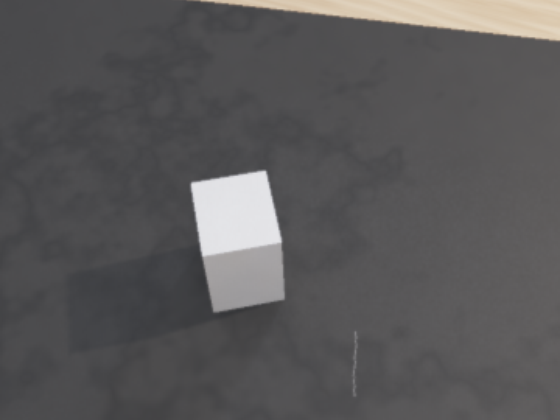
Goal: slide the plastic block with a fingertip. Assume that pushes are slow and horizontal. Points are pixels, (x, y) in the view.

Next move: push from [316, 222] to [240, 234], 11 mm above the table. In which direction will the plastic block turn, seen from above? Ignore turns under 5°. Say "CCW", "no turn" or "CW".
CCW
